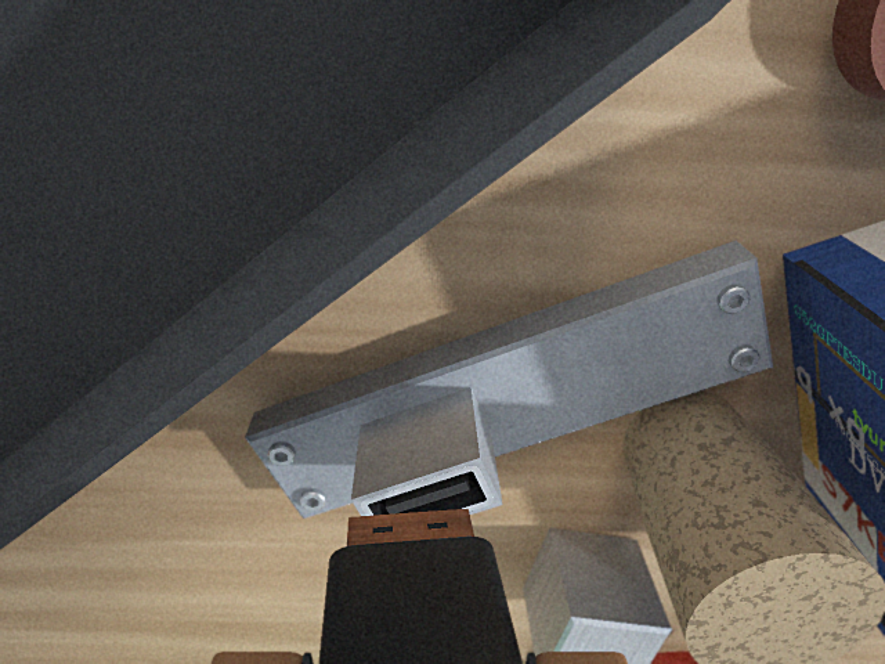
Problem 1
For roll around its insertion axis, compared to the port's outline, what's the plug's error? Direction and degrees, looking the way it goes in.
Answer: Clockwise 21.5°

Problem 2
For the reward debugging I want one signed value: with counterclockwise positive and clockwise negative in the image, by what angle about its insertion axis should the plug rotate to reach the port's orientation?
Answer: 21.5°

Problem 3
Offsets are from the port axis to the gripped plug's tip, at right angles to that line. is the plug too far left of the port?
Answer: yes

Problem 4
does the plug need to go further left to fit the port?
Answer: no

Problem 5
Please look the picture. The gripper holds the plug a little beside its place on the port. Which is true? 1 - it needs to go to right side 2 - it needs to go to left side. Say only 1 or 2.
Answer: 1

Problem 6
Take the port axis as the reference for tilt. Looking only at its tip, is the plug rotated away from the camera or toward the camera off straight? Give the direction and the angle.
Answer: Away from the camera, 8.8°

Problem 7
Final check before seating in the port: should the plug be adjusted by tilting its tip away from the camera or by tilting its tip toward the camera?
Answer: It should be adjusted by tilting its tip 8.8° toward the camera.

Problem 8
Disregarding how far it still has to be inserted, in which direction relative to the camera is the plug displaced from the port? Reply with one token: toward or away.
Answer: toward

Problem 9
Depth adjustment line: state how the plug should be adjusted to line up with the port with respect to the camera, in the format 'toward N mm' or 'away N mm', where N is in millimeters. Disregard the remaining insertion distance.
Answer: away 3.1 mm

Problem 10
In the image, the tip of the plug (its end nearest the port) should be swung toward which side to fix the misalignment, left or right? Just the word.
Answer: right
